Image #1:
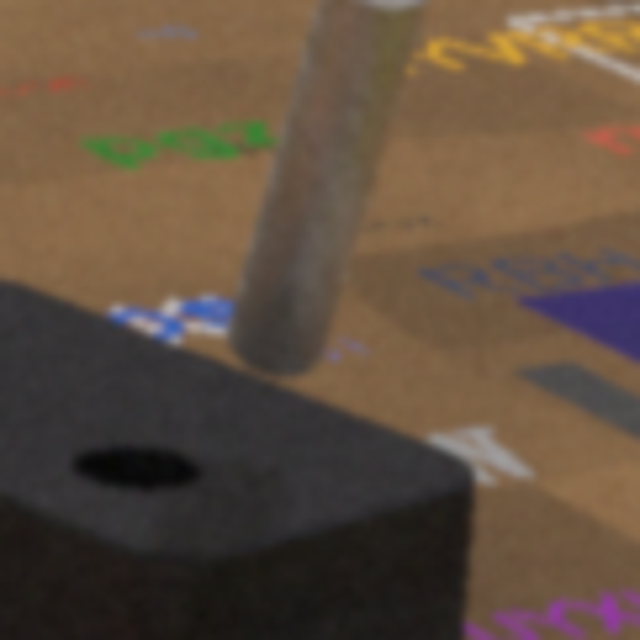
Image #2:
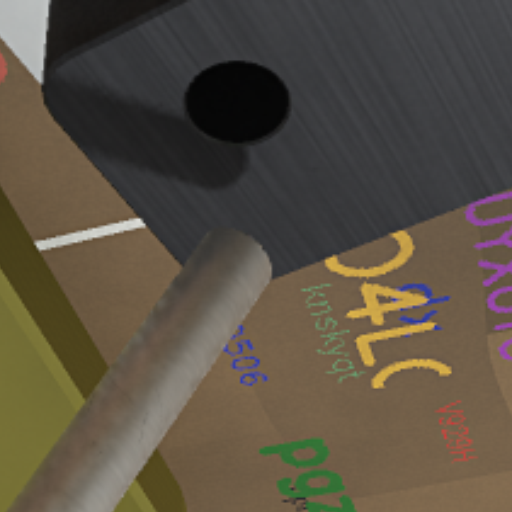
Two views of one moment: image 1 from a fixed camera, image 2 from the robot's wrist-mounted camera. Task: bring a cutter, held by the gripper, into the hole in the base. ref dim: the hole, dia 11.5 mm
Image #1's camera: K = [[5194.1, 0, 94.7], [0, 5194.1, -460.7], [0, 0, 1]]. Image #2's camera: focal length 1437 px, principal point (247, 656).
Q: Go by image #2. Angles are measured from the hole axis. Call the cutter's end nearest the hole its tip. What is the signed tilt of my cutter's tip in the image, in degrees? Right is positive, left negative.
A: 28°
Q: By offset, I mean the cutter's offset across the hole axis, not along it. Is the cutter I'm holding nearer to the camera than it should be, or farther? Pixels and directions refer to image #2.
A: It's farther than it should be.
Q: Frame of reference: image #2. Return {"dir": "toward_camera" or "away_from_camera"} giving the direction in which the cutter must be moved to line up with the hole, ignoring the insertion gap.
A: {"dir": "toward_camera"}
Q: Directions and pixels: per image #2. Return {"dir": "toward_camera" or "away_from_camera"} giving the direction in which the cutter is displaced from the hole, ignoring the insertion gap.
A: {"dir": "away_from_camera"}
